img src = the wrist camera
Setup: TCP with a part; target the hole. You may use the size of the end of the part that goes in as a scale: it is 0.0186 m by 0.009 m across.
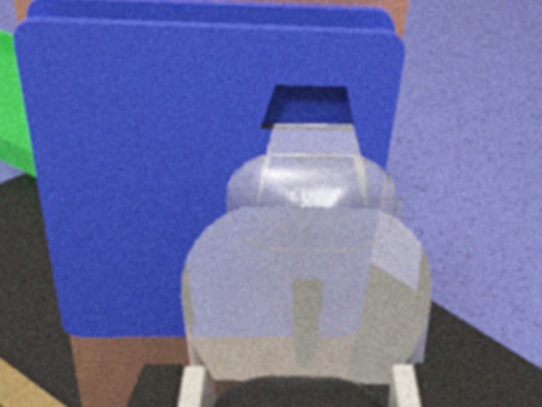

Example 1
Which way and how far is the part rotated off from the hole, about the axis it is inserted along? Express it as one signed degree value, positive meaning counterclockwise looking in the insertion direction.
+4°
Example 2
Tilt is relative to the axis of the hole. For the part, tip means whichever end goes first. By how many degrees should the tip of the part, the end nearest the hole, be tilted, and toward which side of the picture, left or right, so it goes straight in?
6° to the left
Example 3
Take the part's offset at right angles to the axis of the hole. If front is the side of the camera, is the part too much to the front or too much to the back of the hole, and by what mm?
Too much to the front, 6.2 mm.
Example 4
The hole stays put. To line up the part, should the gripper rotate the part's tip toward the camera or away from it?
Rotate the tip 2° toward the camera.
